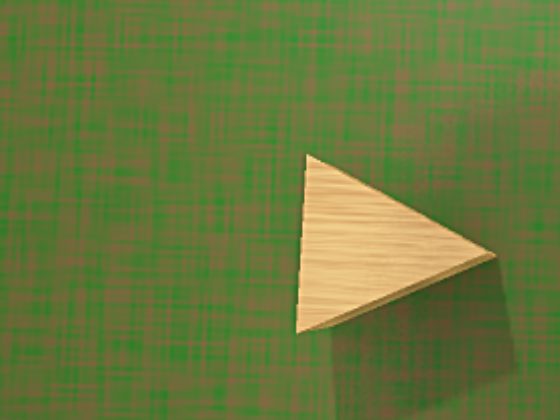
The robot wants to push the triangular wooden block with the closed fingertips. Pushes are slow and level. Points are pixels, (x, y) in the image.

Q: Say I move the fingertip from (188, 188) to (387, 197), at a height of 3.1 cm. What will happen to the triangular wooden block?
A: It slides, and turns clockwise by about 50° (seen from above).
